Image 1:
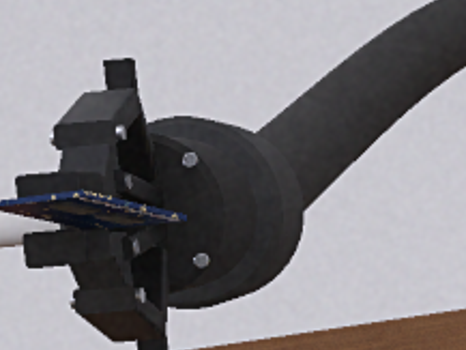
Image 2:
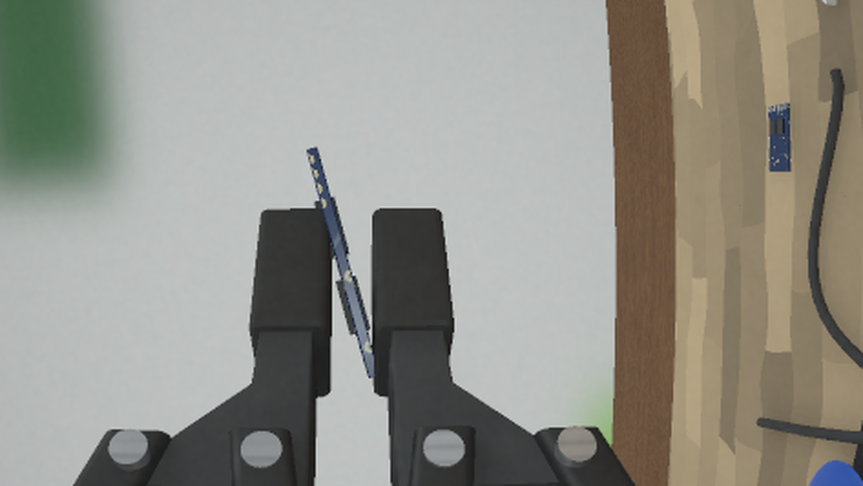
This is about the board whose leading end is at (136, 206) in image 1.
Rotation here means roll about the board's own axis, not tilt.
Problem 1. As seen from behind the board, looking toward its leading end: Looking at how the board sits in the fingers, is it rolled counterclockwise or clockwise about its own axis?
counterclockwise
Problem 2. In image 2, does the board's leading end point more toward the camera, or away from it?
away
